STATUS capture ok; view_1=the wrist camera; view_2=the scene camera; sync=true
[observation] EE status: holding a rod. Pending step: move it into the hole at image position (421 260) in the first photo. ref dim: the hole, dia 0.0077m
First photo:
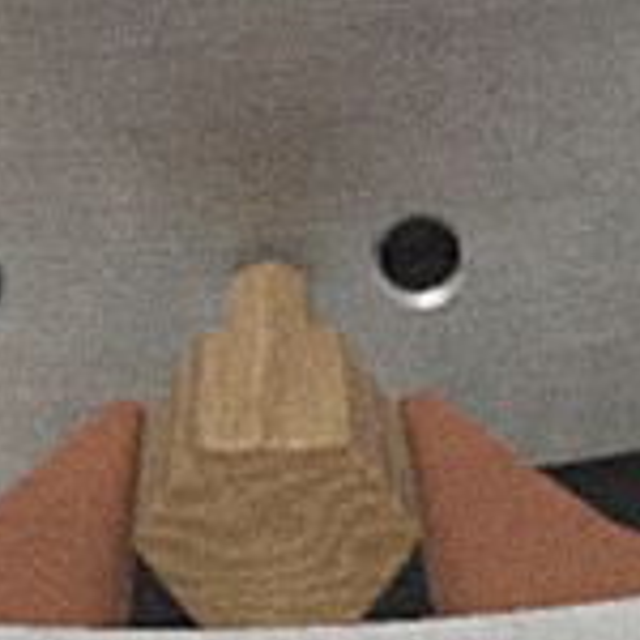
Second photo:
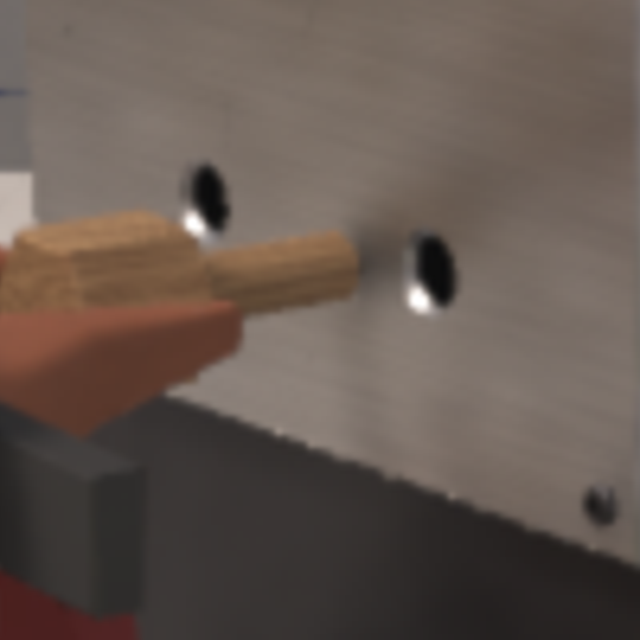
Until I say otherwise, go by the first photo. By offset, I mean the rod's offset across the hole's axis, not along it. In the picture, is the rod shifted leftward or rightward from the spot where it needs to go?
It's shifted leftward.
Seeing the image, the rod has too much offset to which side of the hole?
The left
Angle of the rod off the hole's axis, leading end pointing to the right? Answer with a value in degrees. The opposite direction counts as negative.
1
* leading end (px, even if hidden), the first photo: [270, 295]
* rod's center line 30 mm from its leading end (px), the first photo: [274, 473]
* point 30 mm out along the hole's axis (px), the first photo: [471, 423]
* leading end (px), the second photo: [345, 264]
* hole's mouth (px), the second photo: [429, 272]
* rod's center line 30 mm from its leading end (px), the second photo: [113, 305]
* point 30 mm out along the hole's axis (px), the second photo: [198, 312]
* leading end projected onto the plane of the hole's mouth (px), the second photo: [353, 263]
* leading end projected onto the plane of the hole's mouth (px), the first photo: [269, 290]
